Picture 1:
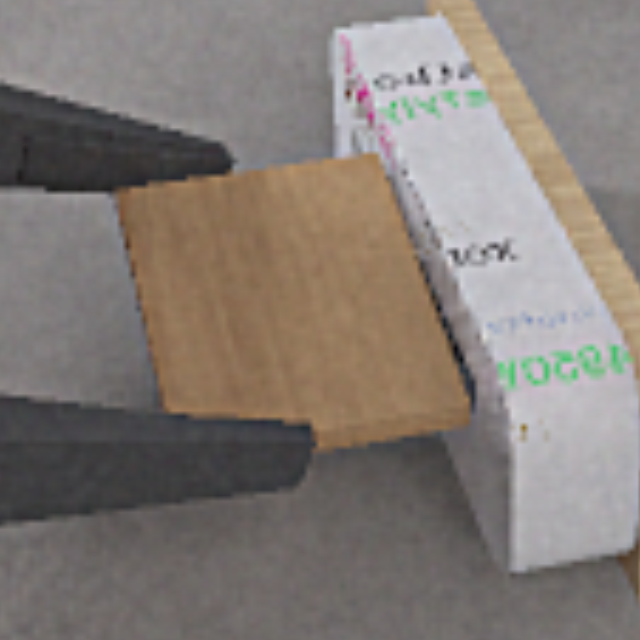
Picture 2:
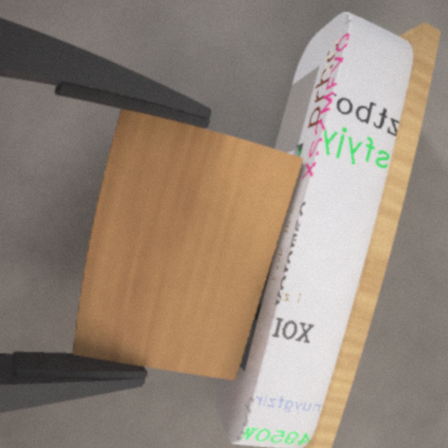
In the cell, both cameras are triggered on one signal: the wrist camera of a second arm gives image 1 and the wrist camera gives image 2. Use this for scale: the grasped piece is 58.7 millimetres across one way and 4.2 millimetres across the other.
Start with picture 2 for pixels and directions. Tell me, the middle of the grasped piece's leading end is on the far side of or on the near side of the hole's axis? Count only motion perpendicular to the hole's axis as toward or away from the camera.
near side

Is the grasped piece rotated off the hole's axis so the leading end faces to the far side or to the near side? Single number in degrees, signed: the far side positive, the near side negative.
0

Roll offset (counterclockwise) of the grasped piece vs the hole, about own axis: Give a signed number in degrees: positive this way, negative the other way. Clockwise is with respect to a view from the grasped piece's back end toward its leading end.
-8

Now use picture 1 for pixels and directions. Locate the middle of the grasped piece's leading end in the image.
(422, 281)

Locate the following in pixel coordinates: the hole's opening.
(425, 285)

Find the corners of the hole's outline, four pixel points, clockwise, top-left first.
(380, 171), (475, 382), (475, 414), (382, 202)

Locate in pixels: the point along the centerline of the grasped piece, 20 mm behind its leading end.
(293, 301)

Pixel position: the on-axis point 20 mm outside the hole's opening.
(298, 305)

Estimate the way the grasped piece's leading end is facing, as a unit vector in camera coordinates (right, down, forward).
[0.97, -0.17, 0.19]

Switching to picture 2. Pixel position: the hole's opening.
(270, 257)

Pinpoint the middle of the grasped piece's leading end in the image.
(265, 273)

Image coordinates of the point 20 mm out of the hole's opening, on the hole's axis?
(193, 239)

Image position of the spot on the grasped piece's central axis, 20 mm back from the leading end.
(185, 255)

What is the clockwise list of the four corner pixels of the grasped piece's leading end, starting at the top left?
(298, 157), (303, 158), (235, 380), (232, 372)

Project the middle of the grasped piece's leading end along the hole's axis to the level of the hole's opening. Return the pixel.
(270, 274)

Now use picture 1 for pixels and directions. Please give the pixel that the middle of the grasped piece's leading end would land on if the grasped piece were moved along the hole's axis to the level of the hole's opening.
(430, 279)

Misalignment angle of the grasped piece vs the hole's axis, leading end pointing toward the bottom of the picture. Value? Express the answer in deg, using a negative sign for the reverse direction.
0
